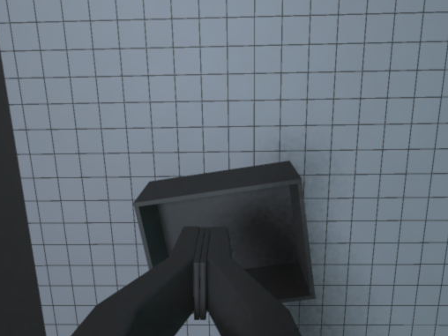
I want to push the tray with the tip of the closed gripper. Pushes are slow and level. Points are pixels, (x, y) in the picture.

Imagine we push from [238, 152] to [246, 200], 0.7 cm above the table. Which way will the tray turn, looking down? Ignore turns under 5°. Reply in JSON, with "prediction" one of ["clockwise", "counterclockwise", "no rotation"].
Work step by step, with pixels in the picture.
In the picture, it goes mostly down.
The center of mass is at [227, 232]. Projected to the push's height, it's at [227, 226].
The push's line passes right of the center of mass.
Pushing down, right of the center of mass, turns it clockwise.
Answer: {"prediction": "clockwise"}
